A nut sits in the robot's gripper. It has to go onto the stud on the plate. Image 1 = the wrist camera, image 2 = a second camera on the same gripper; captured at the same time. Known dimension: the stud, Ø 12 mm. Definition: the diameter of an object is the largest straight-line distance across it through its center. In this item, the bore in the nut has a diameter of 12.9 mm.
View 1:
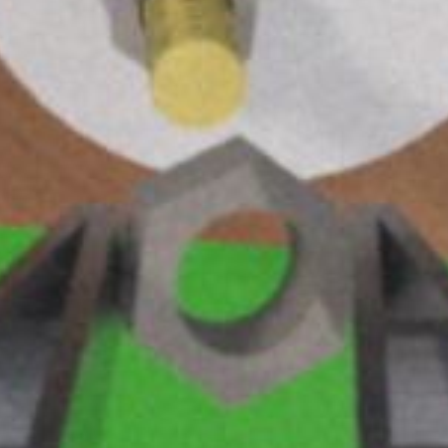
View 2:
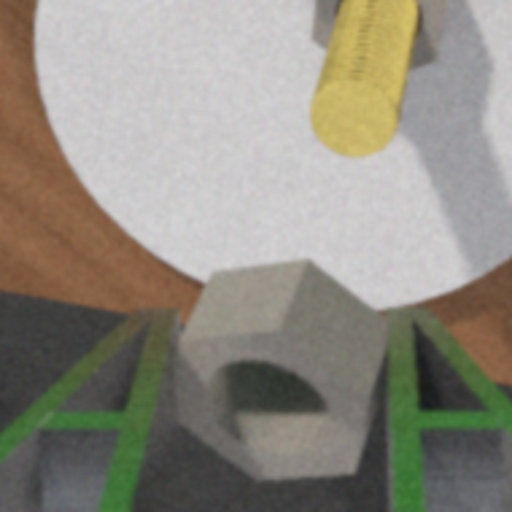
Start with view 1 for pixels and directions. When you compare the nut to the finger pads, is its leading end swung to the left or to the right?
Left
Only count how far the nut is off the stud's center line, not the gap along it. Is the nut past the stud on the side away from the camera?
Yes
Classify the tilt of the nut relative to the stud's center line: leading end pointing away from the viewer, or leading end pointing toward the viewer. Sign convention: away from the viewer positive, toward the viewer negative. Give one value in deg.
7
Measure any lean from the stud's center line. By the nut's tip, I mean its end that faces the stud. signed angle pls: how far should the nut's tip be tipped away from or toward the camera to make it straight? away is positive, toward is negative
-7°
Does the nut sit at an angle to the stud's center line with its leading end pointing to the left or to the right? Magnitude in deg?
9° left
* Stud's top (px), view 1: x=197, y=85
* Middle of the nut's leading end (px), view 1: x=223, y=251
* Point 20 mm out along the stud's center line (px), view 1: x=207, y=145
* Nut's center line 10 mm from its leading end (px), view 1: x=246, y=282
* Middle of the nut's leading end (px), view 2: x=297, y=333
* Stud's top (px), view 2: x=353, y=120
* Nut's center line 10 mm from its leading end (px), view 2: x=268, y=406
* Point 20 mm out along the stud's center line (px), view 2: x=332, y=205
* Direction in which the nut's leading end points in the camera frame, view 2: [0.26, -0.50, 0.83]
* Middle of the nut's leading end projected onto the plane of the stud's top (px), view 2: x=352, y=114
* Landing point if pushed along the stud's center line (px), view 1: x=198, y=92
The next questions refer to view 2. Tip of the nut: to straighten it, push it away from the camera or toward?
Away
